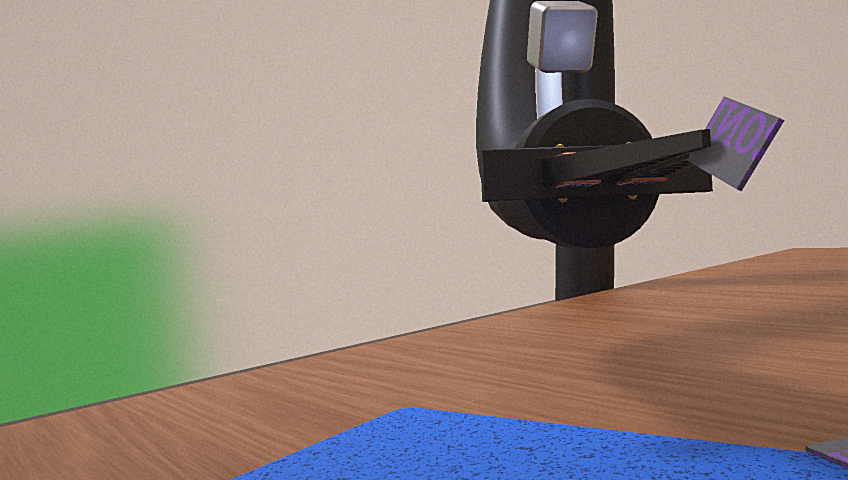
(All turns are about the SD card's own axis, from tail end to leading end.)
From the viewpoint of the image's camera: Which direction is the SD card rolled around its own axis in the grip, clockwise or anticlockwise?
Clockwise
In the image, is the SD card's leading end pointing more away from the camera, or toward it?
Toward
